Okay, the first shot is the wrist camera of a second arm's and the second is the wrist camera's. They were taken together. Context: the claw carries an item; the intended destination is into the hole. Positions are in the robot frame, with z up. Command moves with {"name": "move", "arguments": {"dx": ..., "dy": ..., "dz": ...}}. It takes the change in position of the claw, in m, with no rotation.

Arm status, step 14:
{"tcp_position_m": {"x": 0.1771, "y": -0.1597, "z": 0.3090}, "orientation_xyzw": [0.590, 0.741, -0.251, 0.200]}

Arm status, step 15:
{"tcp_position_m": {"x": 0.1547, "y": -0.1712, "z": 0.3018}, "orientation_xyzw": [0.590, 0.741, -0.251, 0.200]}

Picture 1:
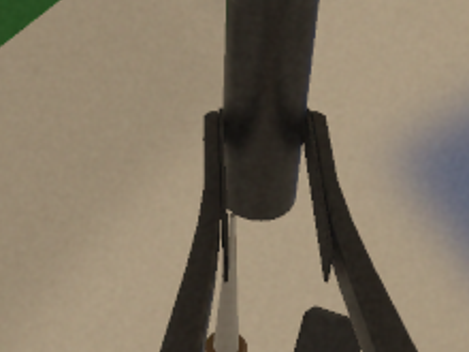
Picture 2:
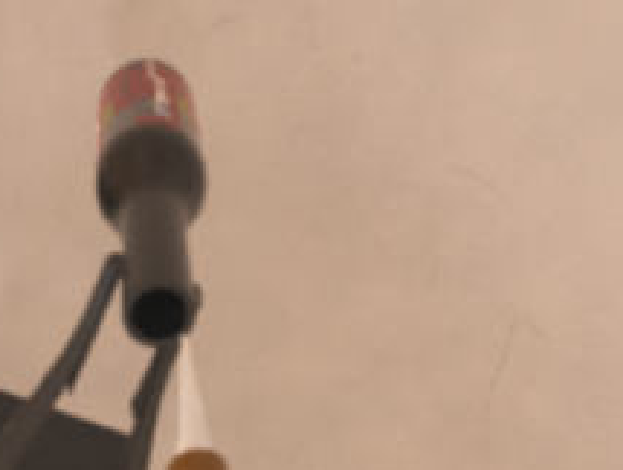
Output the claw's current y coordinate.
-0.1712
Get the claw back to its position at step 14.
{"name": "move", "arguments": {"dx": 0.0224, "dy": 0.0115, "dz": 0.0072}}
